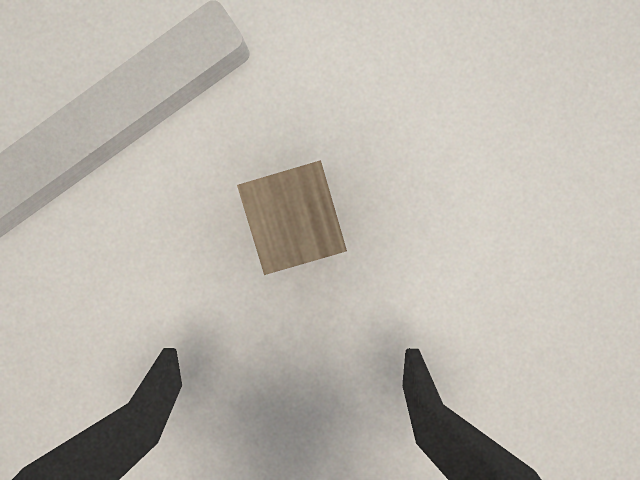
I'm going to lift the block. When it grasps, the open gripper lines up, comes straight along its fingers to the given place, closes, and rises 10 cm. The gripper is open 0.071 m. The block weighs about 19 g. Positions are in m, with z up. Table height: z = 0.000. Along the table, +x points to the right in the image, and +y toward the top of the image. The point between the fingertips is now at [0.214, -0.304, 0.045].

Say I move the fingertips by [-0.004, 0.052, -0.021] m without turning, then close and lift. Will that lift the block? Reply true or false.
true
